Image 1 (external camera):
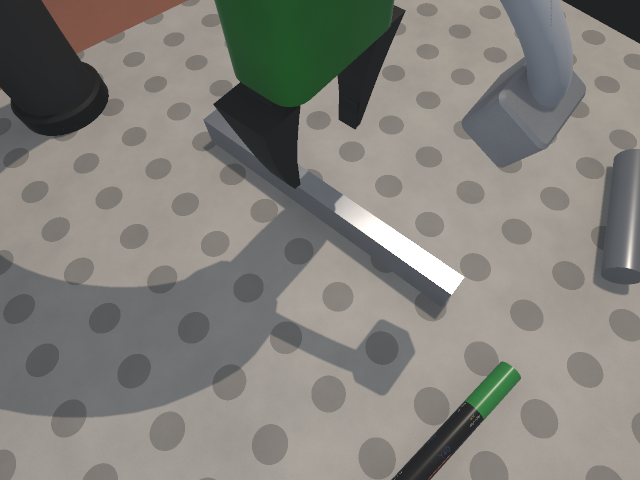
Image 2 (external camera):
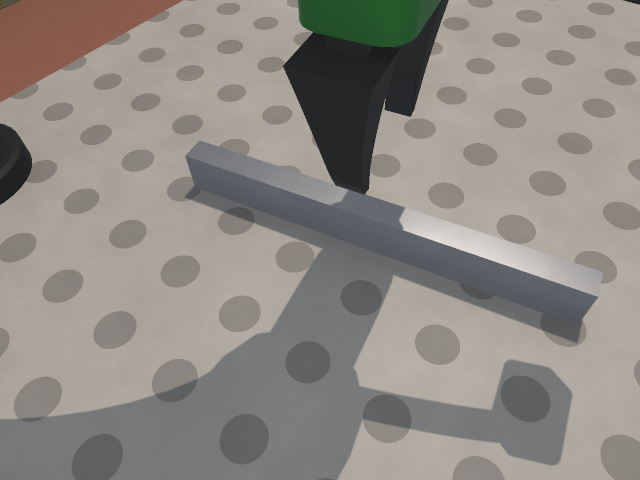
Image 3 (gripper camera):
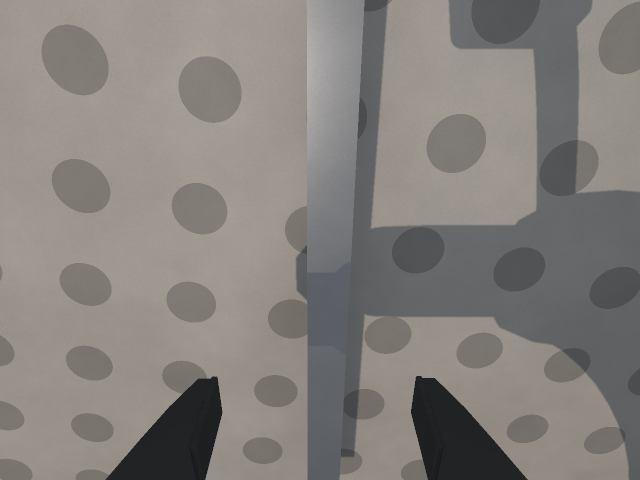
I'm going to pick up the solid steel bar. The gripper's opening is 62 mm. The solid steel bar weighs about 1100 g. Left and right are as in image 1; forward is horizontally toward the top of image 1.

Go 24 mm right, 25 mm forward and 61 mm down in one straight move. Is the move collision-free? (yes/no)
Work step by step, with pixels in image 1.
Path of the gripper's tip: (320, 150) to (349, 172)
Height above the table: 75 mm to 14 mm
After 52 mm, a finger hits the solid steel bar at (311, 188).
Answer: no
